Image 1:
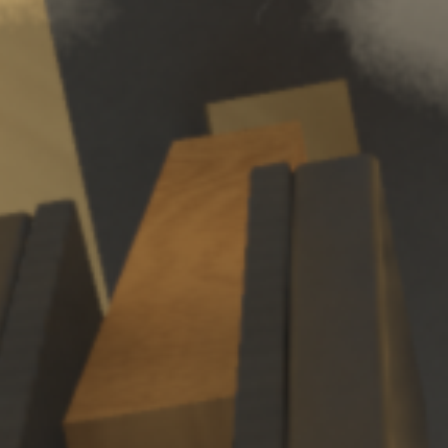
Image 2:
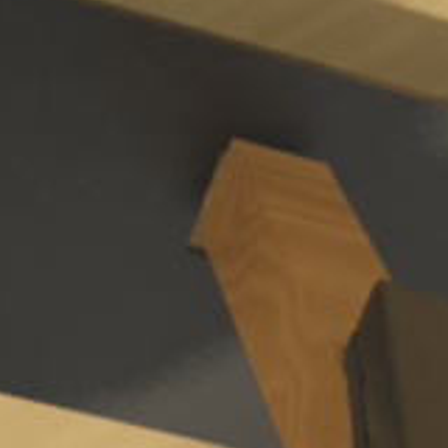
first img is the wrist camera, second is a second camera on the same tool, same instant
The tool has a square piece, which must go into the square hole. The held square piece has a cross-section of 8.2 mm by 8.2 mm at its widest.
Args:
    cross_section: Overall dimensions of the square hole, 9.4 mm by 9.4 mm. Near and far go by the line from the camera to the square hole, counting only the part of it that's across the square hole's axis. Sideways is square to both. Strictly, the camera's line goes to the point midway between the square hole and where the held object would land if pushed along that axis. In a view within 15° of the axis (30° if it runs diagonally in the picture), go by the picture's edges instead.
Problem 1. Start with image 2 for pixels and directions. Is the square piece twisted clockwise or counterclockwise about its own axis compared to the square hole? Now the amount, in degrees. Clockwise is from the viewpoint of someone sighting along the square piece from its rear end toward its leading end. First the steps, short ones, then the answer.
Across its leading end, its midline runs from (215, 183) to (308, 209)
Matched to the square hole, that would run from (215, 184) to (308, 208)
So it's rolled about 1° clockwise
So: 1° clockwise
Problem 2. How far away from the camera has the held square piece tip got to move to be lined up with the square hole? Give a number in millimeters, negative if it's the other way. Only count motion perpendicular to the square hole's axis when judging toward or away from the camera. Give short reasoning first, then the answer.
Image 2: leading end at (262, 196), square hole at (256, 216)
Image 1: leading end at (248, 192), square hole at (287, 161)
Let g be the gap along the axis, d the offset away from image 2's camera, and s the offset to the right in image 2
s ≈ 1.1 mm
In image 2 it looks -1.3 mm out along the axis: 0.44 g + 0.9 d - 0.01 s = -1.3
In image 1 it looks 2.4 mm out along the axis: 0.24 g - 0.88 d - 0.42 s = 2.4
Solving: g = 2.4 mm, d = -2.6 mm
So: 2.6
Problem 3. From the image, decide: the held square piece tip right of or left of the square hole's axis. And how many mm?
1.1 mm right
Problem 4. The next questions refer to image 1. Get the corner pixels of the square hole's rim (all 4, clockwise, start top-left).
(203, 105), (345, 79), (372, 217), (231, 243)
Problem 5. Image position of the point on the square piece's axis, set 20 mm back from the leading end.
(228, 279)
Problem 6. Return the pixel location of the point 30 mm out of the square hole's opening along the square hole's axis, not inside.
(263, 296)
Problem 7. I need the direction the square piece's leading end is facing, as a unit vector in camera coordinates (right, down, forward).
[0.03, -0.15, 0.99]
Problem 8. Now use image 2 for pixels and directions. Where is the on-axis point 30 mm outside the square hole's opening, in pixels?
(335, 388)
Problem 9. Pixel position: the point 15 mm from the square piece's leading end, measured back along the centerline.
(300, 277)
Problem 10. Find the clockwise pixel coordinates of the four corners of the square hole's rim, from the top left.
(223, 151), (328, 180), (288, 279), (184, 252)
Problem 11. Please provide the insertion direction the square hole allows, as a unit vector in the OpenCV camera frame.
[-0.11, -0.44, 0.89]
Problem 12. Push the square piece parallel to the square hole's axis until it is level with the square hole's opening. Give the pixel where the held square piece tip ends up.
(256, 185)
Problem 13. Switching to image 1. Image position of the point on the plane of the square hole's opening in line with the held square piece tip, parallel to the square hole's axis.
(250, 183)
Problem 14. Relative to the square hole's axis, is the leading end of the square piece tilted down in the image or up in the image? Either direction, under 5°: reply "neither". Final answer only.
neither
